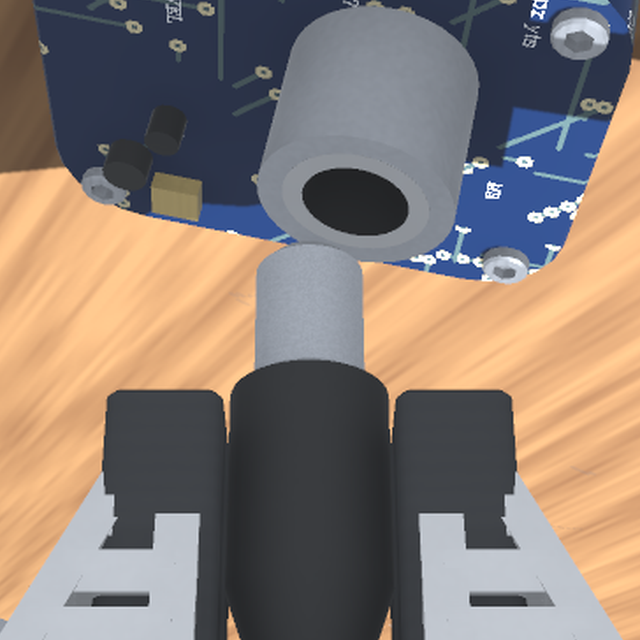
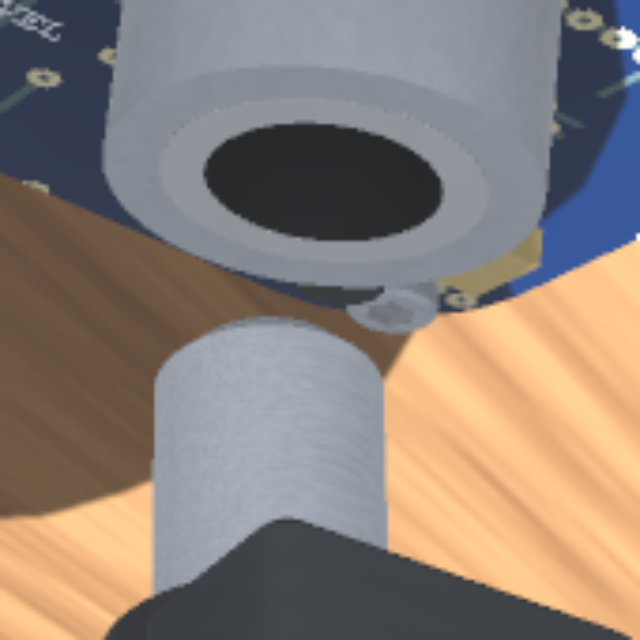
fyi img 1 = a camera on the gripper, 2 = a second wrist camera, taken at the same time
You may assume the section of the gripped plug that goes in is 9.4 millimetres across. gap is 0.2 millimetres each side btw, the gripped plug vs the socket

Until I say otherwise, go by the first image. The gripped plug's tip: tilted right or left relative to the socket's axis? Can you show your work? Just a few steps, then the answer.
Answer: Tip at (309, 262)
30 mm back along its center line: (309, 576)
If it were straight, that would be at (236, 569)
The difference has a component of 72.7 px right
At about 12.58 px/mm, that's 72.7 / 12.58 = 5.8 mm
Its rear end leans asin(5.8 / 30) = 11° that way, so its tip points left
Final answer: left

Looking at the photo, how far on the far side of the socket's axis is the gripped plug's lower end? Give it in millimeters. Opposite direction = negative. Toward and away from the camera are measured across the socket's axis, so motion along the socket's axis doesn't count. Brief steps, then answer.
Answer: The first image: tip at (309, 262), socket at (355, 202)
The second image: tip at (268, 363), socket at (323, 183)
Let g be the gap along the axis, d the offset away from the first image's camera, and s the offset to the right in the first image
s ≈ -2.8 mm
In the first image it looks 6.0 mm out along the axis: 0.8 g + 0.59 d + 0.01 s = 6.0
In the second image it looks -1.4 mm across the axis (right is positive): 0.79 d + 0.62 s = -1.4
Solving: g = 7.2 mm, d = 0.4 mm
Final answer: 0.4
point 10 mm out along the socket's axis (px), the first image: (334, 293)
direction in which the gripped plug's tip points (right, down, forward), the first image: [0.00, -0.89, 0.45]
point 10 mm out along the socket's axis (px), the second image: (299, 405)
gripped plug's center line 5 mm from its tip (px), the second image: (269, 466)
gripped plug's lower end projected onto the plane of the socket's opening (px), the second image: (286, 208)
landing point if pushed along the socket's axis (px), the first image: (324, 198)

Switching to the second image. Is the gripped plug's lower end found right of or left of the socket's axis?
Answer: left

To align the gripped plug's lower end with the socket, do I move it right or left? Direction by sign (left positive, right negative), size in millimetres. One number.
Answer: -1.4
